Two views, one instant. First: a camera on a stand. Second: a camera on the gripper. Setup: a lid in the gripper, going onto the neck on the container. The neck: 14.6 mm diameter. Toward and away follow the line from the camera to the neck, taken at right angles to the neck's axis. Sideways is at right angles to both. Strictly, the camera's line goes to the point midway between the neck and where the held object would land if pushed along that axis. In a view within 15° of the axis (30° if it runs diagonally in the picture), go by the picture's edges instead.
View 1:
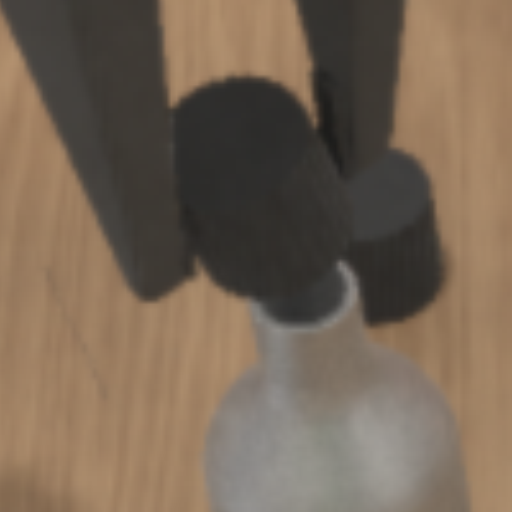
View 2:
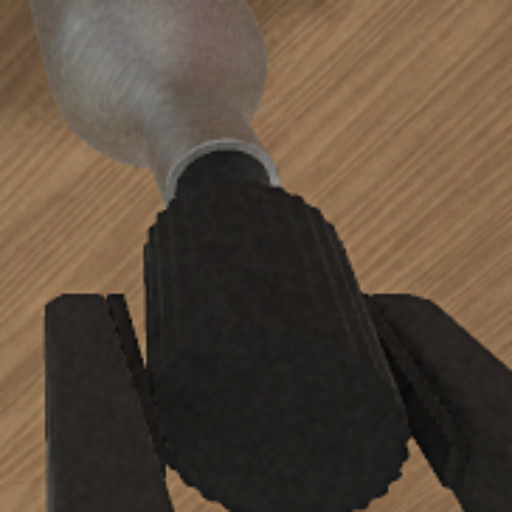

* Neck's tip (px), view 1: x=301, y=291
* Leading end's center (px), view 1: x=276, y=232
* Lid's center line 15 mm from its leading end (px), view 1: x=241, y=166
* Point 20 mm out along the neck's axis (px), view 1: x=282, y=186
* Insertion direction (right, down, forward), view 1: [0.03, 0.65, 0.76]
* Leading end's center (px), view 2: x=242, y=263
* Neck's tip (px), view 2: x=222, y=191
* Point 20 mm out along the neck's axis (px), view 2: x=288, y=314
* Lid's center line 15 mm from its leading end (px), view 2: x=264, y=376
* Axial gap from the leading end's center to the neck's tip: 13 mm
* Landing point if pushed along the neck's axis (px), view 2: x=206, y=190
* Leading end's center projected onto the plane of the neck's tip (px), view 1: x=288, y=299
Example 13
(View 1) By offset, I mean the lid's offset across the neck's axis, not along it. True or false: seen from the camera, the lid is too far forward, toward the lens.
True
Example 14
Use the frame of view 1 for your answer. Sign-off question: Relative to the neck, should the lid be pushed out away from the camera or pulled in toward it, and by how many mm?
Out away from the camera, 1 mm
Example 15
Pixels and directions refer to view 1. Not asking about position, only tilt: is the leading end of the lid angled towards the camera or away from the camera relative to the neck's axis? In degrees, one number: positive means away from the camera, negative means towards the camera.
6
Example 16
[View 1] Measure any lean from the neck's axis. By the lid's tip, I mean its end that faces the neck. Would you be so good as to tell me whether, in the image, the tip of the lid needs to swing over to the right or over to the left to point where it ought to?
It needs to swing 11° over to the left.
